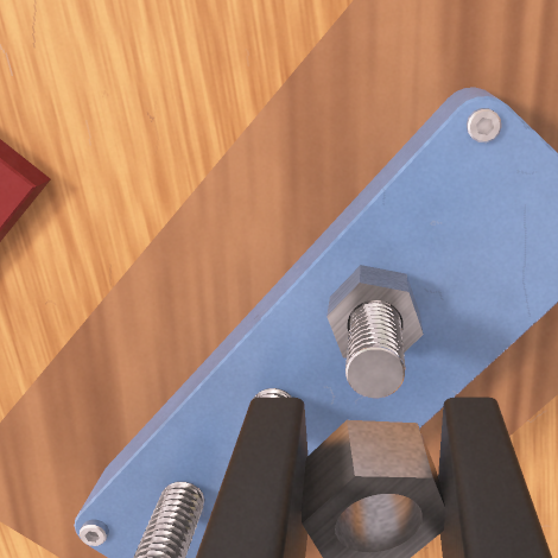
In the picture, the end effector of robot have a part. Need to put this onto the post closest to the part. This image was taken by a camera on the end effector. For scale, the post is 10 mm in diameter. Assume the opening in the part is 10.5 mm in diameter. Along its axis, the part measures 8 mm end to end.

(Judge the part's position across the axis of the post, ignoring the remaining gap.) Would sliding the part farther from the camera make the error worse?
Yes
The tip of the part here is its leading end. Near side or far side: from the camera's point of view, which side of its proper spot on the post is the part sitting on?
Far side
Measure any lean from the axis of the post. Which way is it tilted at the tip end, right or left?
left
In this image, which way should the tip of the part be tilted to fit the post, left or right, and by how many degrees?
Right, 9 degrees
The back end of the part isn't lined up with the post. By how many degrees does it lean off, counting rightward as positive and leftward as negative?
+9°
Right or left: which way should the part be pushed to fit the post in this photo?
It should be pushed to the right.
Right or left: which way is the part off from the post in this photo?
It's off to the left.
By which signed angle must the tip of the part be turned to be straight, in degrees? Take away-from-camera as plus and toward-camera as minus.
+9°
